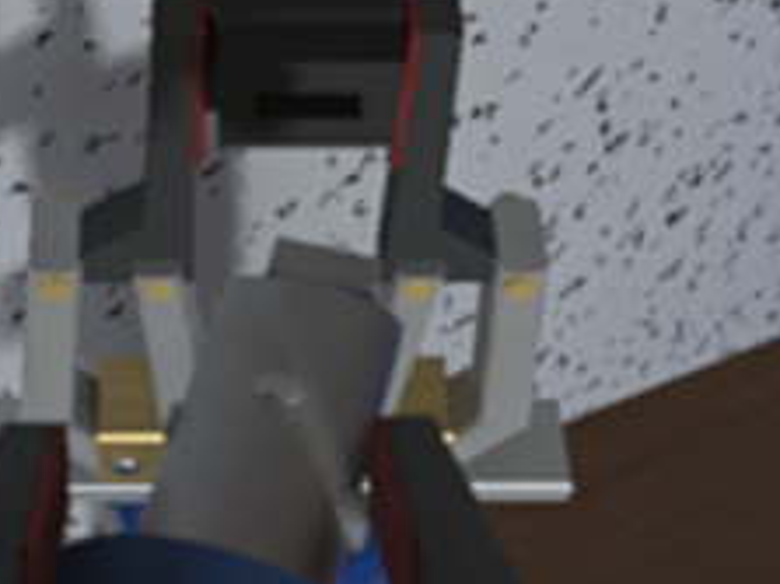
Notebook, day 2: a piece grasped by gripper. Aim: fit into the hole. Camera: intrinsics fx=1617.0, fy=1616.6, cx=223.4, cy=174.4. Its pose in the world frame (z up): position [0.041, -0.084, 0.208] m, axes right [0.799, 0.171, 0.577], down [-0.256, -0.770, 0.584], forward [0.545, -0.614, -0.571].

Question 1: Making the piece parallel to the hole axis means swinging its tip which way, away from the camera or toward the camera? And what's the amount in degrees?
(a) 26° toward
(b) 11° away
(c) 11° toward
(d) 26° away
b

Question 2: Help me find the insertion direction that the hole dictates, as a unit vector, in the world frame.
[0.57, 0.00, -0.82]

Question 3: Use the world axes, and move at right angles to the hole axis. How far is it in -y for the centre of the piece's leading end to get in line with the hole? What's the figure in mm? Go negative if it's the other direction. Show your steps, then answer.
Move right ≈ -0.7 mm, along [0.79, 0.28, 0.55]
Move away from the camera ≈ 3.2 mm, along [0.23, -0.96, 0.16]
y: -0.7 × 0.28 + 3.2 × -0.96 = -3.3 mm
=> 3.3

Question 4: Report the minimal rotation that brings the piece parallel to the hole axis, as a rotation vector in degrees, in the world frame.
[-13, 15, -9]

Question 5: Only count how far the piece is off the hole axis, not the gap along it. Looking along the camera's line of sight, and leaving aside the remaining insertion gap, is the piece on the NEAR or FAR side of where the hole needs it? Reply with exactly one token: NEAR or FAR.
NEAR

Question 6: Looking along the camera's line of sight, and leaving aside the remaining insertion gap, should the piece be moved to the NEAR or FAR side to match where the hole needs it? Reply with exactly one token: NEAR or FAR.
FAR

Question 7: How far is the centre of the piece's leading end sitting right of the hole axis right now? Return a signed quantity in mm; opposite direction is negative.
0.7

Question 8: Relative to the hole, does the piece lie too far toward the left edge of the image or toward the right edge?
It lies too far toward the right edge.

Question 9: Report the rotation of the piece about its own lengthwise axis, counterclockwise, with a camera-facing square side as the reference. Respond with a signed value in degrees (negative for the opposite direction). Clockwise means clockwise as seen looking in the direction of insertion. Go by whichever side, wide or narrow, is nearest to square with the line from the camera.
8

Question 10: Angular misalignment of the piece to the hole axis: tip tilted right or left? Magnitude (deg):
right, 19°

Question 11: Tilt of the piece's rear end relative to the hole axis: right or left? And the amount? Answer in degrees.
left, 19°

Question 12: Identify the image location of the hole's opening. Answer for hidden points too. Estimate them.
[309, 107]

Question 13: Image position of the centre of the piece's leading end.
[329, 252]

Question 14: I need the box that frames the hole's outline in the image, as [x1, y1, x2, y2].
[254, 94, 364, 119]

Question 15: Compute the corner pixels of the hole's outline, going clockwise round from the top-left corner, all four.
[255, 94], [364, 94], [361, 119], [254, 119]

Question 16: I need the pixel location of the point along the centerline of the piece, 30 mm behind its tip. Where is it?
[251, 506]

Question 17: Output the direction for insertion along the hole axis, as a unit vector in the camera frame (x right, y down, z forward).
[-0.01, -0.63, 0.78]

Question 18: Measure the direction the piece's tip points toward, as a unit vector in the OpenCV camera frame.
[0.28, -0.76, 0.59]
